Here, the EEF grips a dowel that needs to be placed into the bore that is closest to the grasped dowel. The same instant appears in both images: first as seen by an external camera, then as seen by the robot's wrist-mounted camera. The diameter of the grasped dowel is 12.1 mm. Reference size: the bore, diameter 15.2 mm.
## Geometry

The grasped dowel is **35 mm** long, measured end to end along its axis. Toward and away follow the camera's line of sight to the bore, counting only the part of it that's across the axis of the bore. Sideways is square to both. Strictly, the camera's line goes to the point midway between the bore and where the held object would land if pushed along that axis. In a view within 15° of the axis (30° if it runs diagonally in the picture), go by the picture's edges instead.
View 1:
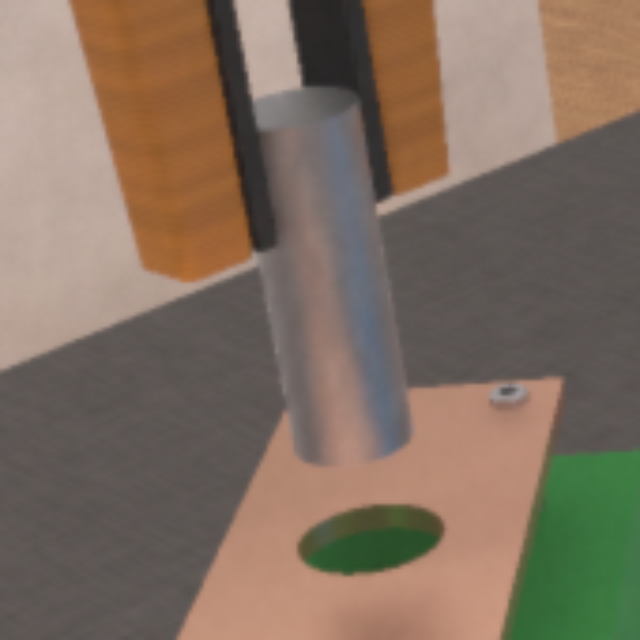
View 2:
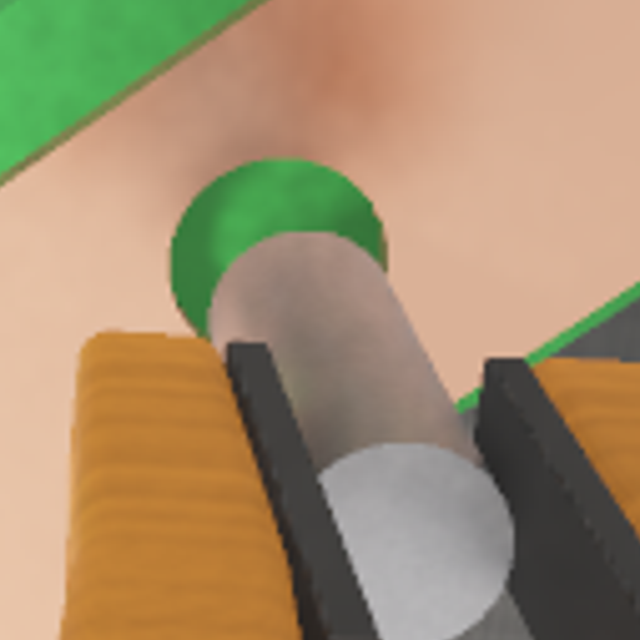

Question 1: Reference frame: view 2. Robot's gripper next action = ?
It's lined up and straight, so slide it straight in.
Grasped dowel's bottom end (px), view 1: x=353, y=439
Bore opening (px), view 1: x=371, y=538
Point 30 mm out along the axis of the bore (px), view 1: x=323, y=264
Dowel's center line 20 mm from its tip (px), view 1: x=320, y=253
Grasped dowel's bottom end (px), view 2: x=302, y=318
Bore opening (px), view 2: x=278, y=263
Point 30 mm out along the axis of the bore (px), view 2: x=351, y=431
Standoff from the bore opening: 0.0112 m
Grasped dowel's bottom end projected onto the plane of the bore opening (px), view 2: x=277, y=263
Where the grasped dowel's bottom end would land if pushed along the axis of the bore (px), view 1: x=371, y=538
